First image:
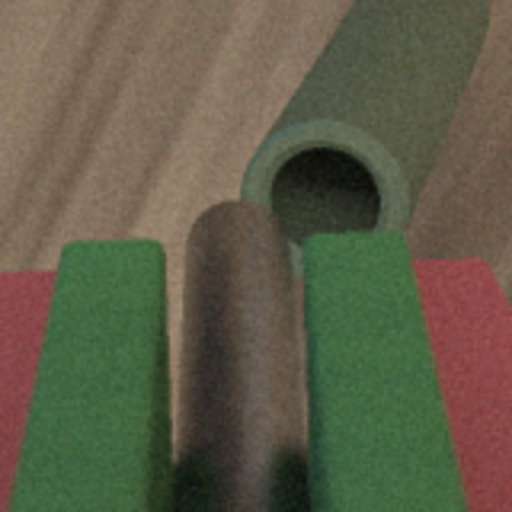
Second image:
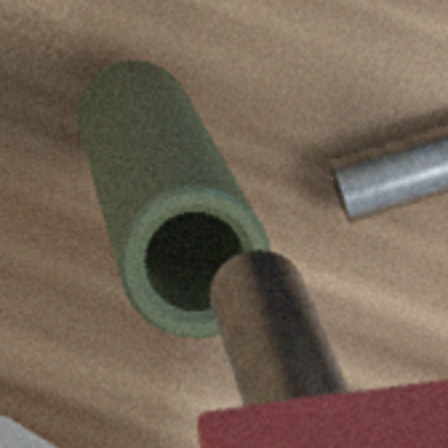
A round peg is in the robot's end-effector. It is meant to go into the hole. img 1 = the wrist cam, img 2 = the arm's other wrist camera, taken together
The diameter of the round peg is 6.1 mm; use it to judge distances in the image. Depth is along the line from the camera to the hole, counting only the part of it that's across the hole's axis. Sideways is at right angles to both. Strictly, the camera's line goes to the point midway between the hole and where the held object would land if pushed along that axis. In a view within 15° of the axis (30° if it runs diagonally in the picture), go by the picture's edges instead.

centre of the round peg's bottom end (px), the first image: [237, 249]
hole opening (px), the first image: [323, 204]
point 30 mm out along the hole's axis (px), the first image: [230, 378]
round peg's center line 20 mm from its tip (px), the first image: [239, 375]
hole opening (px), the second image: [195, 264]
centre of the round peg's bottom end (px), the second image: [257, 294]
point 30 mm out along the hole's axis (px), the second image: [256, 407]
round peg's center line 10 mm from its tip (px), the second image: [287, 375]
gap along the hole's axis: 0.0163 m
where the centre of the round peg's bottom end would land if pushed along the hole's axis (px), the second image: [224, 228]
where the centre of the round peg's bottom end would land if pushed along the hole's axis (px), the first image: [287, 167]
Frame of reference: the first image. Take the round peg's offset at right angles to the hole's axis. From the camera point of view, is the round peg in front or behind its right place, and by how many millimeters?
In front, 1.0 mm
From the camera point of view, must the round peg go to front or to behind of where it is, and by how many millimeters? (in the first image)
To behind, 1.0 mm
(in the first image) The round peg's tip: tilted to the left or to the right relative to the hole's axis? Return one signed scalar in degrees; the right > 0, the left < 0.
-9.8
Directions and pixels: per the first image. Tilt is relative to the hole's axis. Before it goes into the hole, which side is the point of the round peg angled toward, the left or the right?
It's angled toward the left.
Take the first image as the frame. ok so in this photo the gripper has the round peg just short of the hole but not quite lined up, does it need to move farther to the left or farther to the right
farther to the right
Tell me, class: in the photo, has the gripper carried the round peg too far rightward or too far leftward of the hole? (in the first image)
It has carried it too far leftward.
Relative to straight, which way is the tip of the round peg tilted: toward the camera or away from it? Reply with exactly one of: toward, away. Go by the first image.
away
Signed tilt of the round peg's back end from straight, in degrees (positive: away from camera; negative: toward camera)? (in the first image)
-6.3°
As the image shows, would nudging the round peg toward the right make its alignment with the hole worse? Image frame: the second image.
Yes
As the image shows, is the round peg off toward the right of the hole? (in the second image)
Yes
